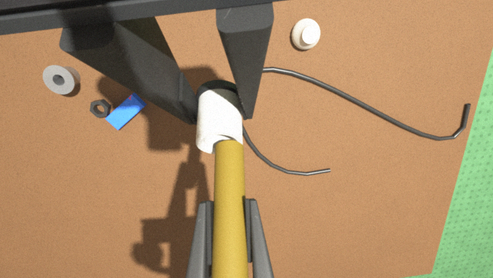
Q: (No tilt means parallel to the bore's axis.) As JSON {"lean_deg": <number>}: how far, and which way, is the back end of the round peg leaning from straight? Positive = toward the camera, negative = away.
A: {"lean_deg": 3.5}
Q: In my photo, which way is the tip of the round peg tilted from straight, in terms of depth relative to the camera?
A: Away from the camera
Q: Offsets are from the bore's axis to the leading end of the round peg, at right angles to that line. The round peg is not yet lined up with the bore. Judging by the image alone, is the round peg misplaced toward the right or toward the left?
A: Toward the right
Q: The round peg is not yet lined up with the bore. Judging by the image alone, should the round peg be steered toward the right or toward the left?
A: Toward the left
